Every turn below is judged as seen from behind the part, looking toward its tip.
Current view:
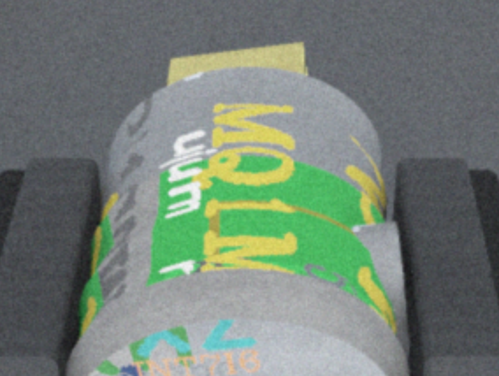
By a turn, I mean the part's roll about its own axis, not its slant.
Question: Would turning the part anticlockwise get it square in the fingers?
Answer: No

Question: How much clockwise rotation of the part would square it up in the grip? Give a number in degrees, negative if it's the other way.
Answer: 8
